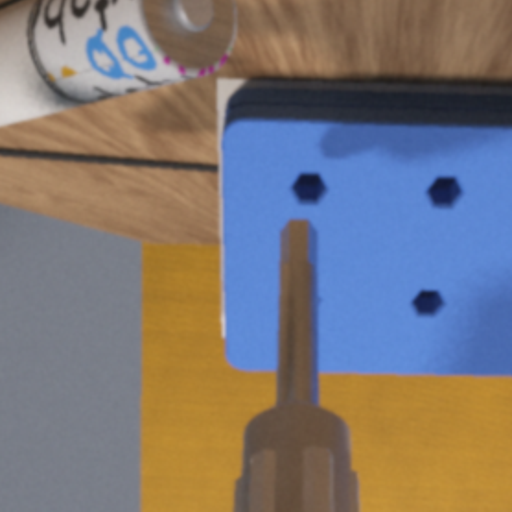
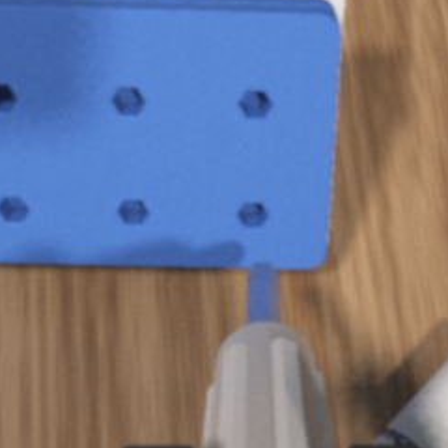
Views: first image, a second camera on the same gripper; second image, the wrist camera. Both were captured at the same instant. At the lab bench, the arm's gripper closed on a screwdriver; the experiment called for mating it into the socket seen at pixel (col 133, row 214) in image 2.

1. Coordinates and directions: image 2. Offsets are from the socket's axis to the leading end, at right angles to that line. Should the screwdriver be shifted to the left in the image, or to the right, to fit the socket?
It should be shifted to the left.

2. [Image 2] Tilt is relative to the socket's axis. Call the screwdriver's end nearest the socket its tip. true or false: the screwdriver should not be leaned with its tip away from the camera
true

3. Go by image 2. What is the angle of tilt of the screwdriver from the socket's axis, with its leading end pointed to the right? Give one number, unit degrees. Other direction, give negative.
1
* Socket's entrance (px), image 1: [444, 192]
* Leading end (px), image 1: [299, 230]
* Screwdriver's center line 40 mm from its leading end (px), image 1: [297, 430]
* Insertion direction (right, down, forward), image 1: [0.00, -0.67, 0.74]
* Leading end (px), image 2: [262, 274]
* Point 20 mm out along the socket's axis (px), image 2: [120, 263]
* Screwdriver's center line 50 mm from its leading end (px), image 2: [266, 395]
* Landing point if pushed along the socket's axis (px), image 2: [262, 227]
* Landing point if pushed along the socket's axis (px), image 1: [298, 175]

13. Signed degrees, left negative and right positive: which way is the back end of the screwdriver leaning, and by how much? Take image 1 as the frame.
-3°

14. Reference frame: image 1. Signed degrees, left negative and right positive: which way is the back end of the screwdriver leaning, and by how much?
-3°
